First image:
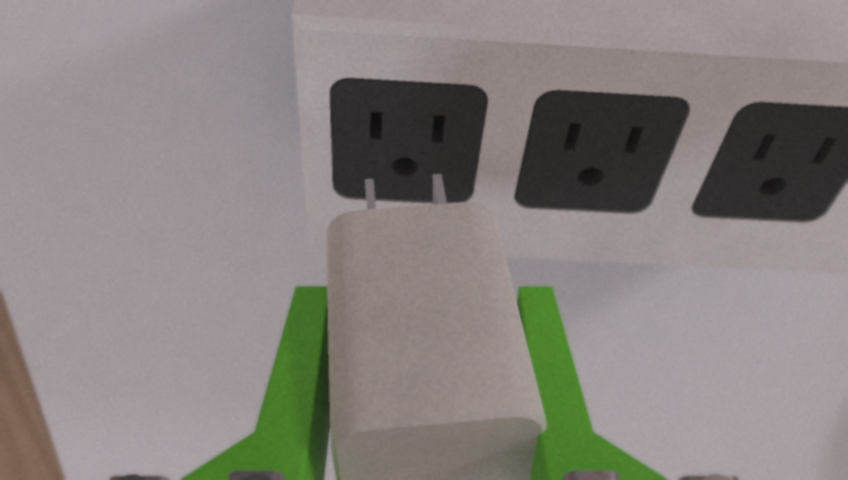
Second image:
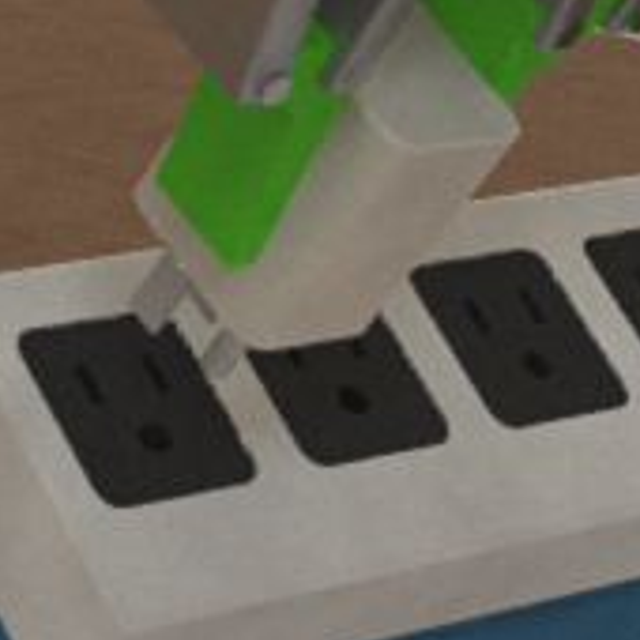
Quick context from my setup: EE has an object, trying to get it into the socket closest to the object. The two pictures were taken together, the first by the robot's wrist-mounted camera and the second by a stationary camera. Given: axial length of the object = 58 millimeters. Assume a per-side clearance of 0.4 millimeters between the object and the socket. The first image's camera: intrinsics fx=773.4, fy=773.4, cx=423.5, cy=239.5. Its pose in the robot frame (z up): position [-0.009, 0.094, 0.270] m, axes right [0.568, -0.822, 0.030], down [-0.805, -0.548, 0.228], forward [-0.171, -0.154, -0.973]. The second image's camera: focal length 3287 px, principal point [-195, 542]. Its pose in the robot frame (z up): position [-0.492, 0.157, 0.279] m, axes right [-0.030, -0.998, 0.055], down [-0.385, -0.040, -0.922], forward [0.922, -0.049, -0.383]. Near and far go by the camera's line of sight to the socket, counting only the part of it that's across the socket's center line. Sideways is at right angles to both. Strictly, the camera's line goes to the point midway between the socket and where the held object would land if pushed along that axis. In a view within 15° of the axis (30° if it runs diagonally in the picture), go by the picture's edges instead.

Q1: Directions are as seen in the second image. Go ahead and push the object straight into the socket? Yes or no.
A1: No. Tilt the object's rear end 8° toward the viewer, pivoting on its tip. Roll it 4° clockwise, as seen from its rear end. Then guide it straight in.
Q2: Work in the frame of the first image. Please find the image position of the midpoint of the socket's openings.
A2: [406, 146]
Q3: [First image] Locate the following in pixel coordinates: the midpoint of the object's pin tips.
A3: [404, 208]
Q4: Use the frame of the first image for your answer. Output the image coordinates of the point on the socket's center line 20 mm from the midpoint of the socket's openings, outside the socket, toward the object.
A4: [403, 216]
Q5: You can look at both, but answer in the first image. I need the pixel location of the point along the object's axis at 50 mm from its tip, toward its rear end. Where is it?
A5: [433, 434]
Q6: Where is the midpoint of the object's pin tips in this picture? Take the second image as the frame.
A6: [190, 339]
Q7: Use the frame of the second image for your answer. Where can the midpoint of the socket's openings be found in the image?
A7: [137, 406]
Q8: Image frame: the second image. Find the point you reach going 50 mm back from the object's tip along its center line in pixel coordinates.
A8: [368, 99]
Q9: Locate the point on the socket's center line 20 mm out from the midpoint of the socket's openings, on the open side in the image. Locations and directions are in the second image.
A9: [196, 328]
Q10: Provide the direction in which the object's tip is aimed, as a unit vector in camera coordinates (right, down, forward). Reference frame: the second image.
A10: [-0.42, 0.62, 0.66]
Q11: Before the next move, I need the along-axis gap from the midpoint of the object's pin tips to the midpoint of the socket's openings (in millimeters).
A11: 17.5 mm
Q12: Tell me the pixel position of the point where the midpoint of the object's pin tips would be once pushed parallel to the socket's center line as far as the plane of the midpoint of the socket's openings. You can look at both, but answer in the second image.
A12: [138, 407]
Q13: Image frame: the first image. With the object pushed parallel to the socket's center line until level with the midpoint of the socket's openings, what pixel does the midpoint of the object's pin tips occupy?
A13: [406, 147]
